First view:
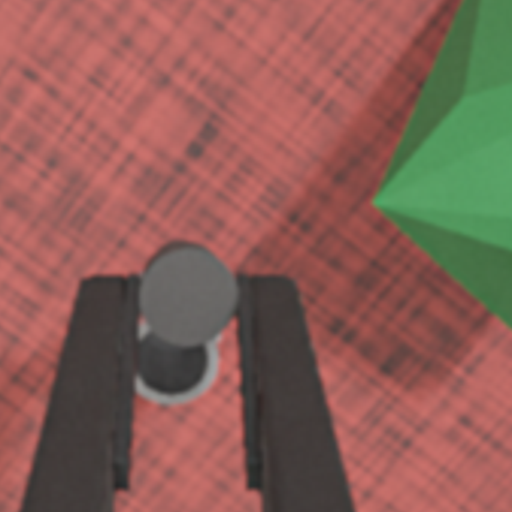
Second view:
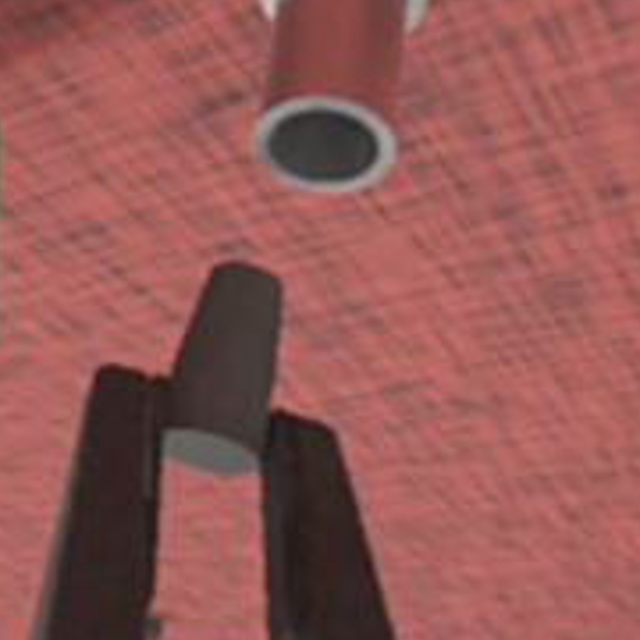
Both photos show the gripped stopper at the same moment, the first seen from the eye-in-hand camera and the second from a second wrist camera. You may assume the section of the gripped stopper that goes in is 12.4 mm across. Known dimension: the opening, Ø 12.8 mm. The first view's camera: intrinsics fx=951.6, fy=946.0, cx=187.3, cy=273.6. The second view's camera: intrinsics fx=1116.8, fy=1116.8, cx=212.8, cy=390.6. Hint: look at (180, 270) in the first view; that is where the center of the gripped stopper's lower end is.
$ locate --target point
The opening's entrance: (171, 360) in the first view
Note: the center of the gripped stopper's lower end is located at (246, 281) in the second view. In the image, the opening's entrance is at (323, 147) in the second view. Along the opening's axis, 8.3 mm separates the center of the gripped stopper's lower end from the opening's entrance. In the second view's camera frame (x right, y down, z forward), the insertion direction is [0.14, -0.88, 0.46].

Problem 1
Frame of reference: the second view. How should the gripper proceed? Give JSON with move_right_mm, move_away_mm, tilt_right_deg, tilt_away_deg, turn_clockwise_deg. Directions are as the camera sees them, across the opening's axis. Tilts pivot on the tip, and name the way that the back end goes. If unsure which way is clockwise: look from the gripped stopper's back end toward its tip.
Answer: {"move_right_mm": 6.7, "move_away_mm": -16.7, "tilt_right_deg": 5, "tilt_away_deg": -4, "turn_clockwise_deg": 0}
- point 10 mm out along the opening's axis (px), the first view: (170, 381)
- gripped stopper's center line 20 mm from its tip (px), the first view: (187, 293)
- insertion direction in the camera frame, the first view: [0.00, -0.25, 0.97]
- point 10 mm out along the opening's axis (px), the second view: (314, 219)
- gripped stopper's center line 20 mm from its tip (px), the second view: (210, 429)
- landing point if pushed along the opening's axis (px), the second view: (255, 226)
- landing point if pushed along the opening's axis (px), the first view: (180, 257)

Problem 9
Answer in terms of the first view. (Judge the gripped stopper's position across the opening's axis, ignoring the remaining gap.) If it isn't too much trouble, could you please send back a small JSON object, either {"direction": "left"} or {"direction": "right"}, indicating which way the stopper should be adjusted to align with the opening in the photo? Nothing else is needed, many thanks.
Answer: {"direction": "left"}

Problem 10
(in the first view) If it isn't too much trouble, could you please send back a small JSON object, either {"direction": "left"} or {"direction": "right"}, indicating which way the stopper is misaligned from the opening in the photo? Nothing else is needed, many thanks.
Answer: {"direction": "right"}

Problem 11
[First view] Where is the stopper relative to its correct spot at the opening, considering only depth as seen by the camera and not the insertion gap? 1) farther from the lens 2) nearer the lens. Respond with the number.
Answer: 2

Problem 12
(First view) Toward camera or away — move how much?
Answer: 18.0 mm away from the camera.
